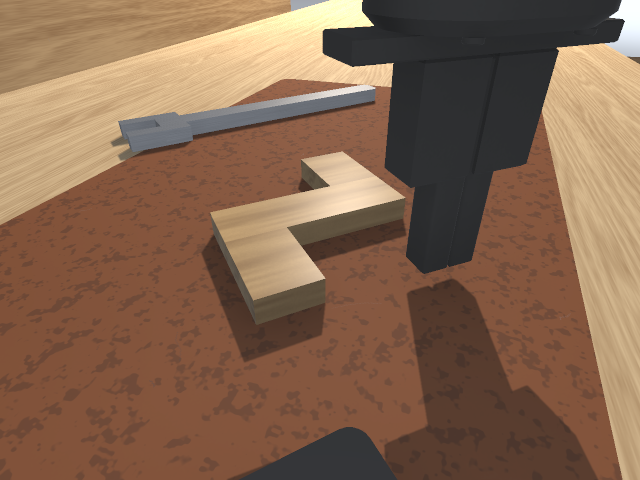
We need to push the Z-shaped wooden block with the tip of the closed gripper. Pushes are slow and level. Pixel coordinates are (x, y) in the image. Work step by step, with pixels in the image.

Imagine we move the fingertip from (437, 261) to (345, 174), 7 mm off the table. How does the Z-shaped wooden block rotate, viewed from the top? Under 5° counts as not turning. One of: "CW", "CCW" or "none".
Center of mass: (310, 215)
Looking along the push, its line passes 31 mm right of the center of mass.
Pushing on the right turns it counterclockwise.
Answer: CCW
